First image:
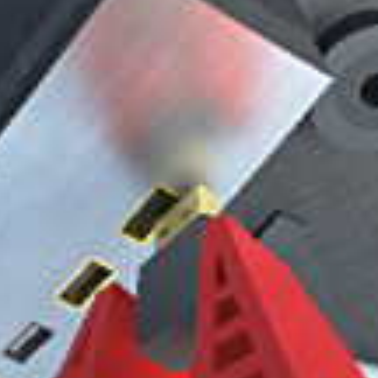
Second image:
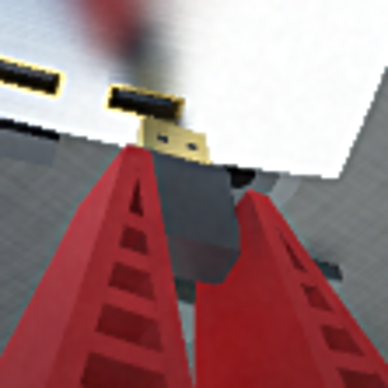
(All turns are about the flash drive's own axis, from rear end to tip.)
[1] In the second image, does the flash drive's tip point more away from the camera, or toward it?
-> Away
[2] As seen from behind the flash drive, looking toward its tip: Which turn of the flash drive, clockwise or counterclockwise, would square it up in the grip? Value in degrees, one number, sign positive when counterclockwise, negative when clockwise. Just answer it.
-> -9
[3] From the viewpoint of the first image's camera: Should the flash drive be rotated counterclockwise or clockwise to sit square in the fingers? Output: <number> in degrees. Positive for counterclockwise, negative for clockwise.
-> -9
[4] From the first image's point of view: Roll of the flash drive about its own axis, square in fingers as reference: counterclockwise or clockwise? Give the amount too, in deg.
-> Counterclockwise, 9°
